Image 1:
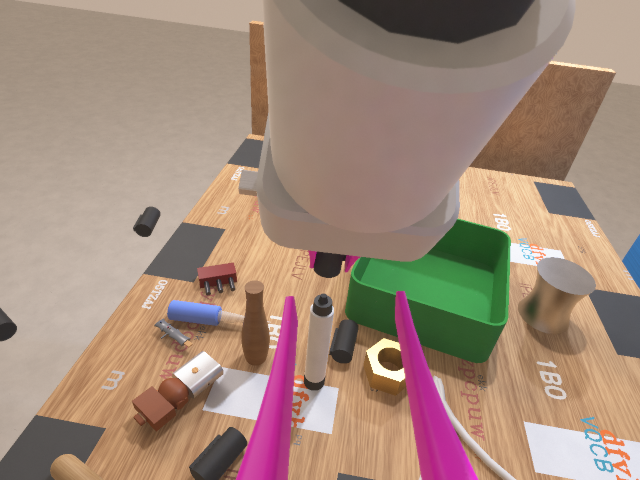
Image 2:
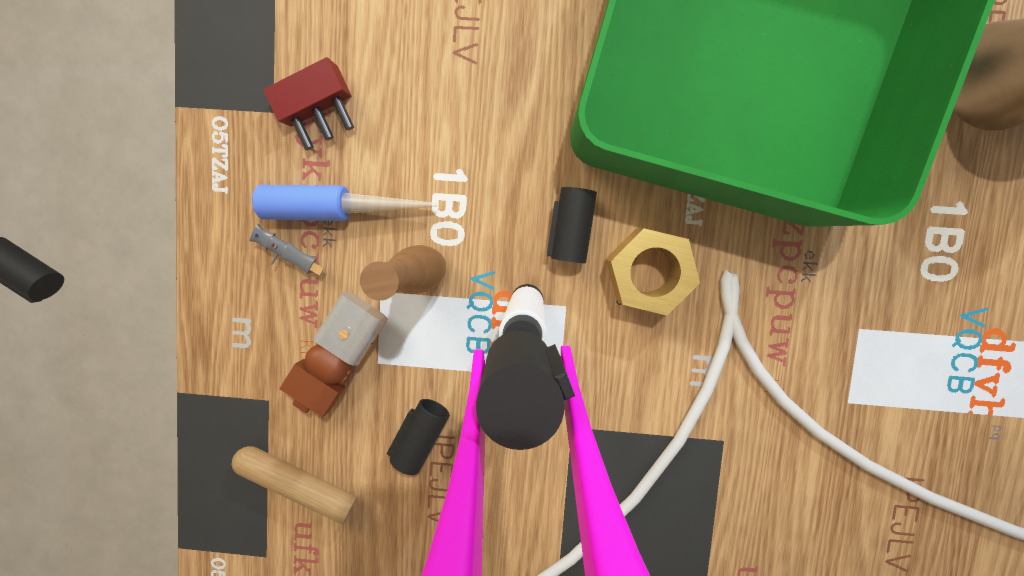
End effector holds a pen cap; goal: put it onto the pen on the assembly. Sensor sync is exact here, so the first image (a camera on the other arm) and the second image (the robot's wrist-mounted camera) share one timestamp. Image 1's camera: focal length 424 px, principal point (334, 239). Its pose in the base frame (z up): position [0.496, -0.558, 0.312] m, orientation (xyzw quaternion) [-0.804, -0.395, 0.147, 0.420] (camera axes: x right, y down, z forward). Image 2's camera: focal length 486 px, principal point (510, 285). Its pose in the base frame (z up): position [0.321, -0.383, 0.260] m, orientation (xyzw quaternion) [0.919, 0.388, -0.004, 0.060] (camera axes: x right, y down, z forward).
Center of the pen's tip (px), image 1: (323, 295)
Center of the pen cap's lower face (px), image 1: (326, 268)
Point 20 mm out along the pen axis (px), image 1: (326, 274)
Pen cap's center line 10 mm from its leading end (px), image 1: (328, 257)
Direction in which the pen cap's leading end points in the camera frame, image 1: [-0.14, 0.79, 0.60]
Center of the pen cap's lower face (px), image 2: (519, 362)
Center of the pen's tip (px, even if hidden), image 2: (521, 342)
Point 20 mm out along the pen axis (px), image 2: (519, 357)
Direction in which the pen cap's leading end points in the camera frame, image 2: [0.01, -0.10, 0.99]
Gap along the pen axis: 25 mm
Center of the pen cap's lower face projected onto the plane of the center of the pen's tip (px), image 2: (521, 342)
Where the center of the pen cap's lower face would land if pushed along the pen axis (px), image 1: (323, 295)
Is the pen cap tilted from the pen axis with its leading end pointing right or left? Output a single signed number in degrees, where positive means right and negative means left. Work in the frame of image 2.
-2
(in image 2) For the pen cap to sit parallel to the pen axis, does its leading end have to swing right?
Yes
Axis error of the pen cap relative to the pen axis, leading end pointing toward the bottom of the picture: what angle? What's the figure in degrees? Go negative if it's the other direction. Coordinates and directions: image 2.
0
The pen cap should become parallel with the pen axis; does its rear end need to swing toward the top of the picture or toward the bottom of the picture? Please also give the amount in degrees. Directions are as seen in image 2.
0 degrees
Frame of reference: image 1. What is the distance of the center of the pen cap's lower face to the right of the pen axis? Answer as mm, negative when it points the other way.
0
